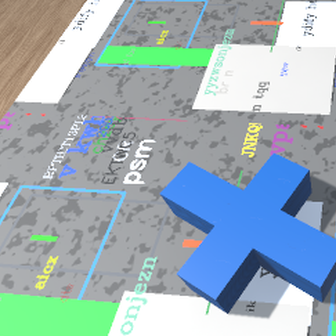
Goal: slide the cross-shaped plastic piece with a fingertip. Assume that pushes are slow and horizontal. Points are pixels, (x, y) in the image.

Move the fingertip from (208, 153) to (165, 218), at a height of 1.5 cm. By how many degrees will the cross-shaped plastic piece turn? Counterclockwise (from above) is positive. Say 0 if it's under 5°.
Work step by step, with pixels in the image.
In the image, it goes mostly down.
The center of mass is at (252, 228).
The push's line passes left of the center of mass.
Pushing down, left of the center of mass, turns it counterclockwise.
Answer: 35
